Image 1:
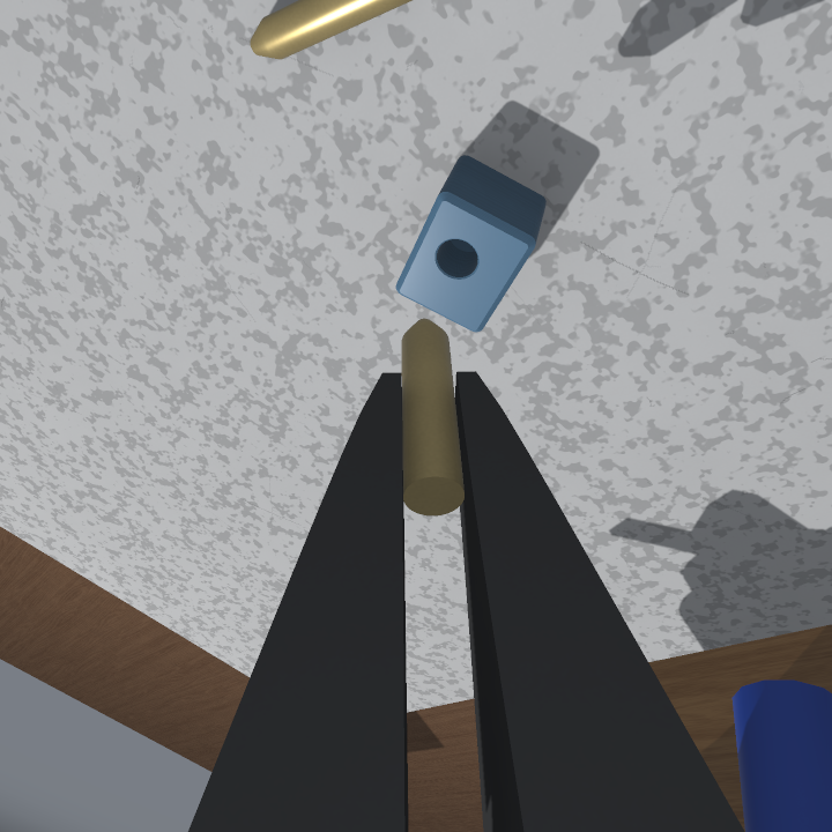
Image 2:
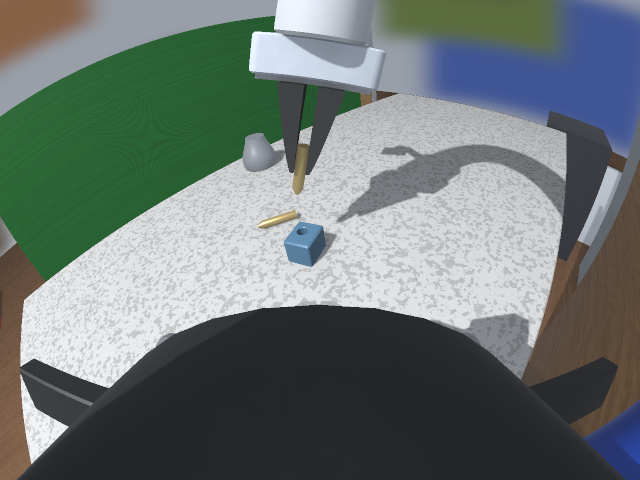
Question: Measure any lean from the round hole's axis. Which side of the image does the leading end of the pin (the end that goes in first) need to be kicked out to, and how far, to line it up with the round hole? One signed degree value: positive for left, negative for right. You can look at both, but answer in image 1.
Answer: -15°

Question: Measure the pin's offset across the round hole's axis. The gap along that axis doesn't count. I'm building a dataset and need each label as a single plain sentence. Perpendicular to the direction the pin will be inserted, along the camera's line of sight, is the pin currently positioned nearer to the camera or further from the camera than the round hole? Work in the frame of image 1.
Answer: It is positioned nearer to the camera.
